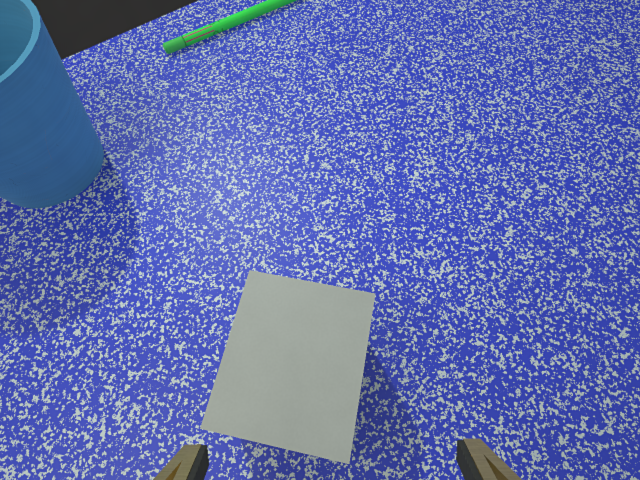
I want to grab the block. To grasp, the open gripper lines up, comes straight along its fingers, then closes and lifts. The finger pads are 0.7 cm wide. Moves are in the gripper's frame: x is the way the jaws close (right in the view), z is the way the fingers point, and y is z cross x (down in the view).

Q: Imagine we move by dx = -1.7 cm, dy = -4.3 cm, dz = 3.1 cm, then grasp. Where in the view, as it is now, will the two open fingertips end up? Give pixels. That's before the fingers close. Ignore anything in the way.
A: [173, 280] and [382, 274]

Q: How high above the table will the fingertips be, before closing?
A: 5.7 cm

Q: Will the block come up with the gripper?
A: No.
